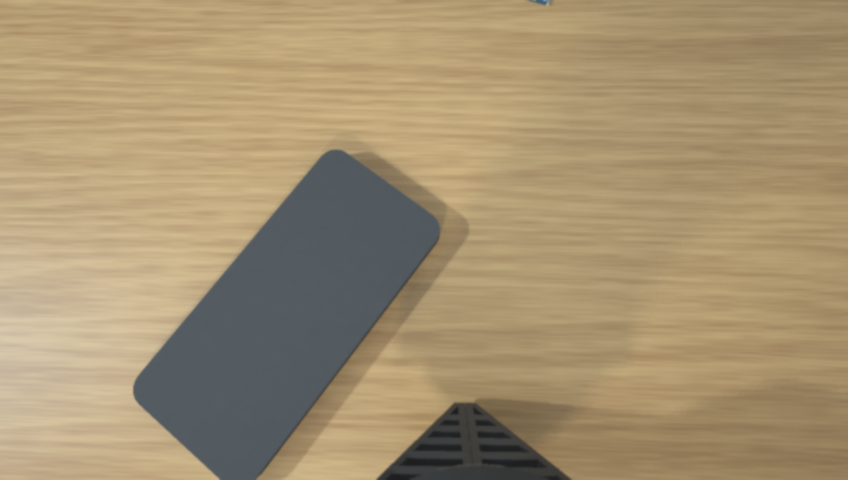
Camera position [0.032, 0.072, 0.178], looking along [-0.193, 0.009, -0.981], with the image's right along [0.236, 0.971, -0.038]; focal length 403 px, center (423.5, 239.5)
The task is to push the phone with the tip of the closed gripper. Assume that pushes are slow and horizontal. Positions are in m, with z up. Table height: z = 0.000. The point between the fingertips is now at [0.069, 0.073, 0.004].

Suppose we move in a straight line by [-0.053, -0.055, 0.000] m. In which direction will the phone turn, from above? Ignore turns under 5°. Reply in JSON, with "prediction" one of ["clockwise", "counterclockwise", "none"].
{"prediction": "none"}
